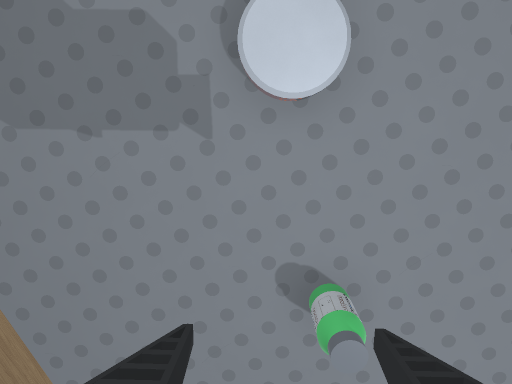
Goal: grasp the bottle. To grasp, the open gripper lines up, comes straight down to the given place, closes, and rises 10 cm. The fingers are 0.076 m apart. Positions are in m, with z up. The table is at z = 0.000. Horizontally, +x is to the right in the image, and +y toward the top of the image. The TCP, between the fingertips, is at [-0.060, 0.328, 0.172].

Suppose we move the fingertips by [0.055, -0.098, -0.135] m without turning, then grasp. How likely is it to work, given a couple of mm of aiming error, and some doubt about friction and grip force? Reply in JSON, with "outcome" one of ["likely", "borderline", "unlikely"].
{"outcome": "borderline"}
